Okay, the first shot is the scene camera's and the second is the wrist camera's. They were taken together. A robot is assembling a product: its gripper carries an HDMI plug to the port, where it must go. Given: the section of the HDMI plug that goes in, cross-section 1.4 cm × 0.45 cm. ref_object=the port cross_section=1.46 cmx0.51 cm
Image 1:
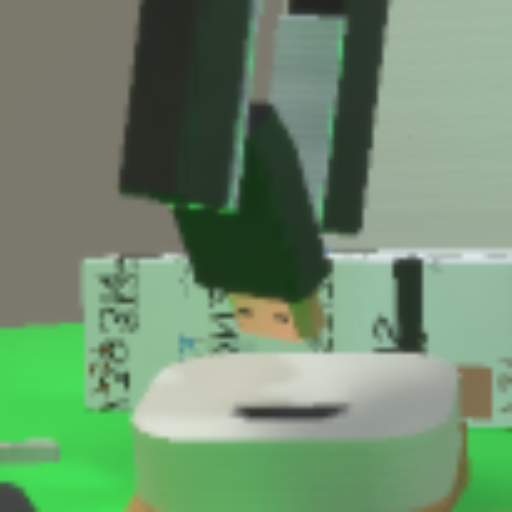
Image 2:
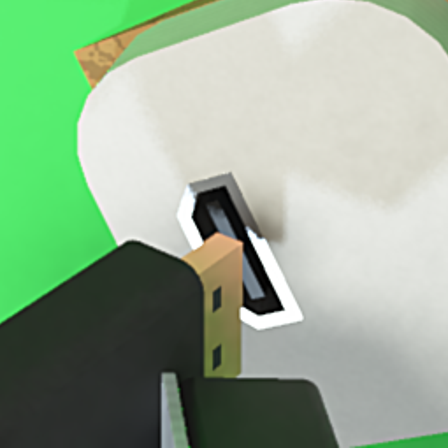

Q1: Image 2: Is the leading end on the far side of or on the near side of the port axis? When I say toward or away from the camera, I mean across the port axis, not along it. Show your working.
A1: Image 2: leading end at (222, 298), port at (233, 253)
Image 1: leading end at (278, 328), port at (289, 412)
Let g be the gap along the axis, d the offset away from image 2's camera, and s the offset to the right in image 2
s ≈ 0.7 mm
In image 2 it looks 4.2 mm out along the axis: 0.53 g + 0.85 d = 4.2
In image 1 it looks 12.1 mm out along the axis: 0.94 g - 0.26 d + 0.2 s = 12.1
Solving: g = 12.0 mm, d = -2.6 mm
Answer: near side
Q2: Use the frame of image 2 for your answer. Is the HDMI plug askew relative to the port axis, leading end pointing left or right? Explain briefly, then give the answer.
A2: Leading end at (222, 298)
20 mm back along its center line: (86, 400)
If it were straight, that would be at (169, 426)
The difference has a component of 86.9 px left
At about 12.65 px/mm, that's 86.9 / 12.65 = 6.9 mm
Its rear end leans asin(6.9 / 20) = 20° that way, so its leading end points right
Answer: right
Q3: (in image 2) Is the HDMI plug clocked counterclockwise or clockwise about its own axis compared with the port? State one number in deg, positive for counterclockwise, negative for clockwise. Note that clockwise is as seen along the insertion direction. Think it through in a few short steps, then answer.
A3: Across its leading end, its midline runs from (202, 289) to (243, 308)
Matched to the port, that would run from (204, 299) to (241, 297)
So it's rolled about 26° clockwise
Answer: -26
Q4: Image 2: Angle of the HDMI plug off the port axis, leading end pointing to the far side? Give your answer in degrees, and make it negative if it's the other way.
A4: -9
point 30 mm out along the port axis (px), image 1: (278, 210)
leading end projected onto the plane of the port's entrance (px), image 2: (248, 238)
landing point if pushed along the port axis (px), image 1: (282, 407)
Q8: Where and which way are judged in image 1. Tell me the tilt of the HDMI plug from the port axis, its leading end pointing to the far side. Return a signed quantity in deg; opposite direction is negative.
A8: 19
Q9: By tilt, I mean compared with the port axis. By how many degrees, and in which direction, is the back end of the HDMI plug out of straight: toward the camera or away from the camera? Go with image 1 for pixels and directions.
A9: 19°, toward the camera
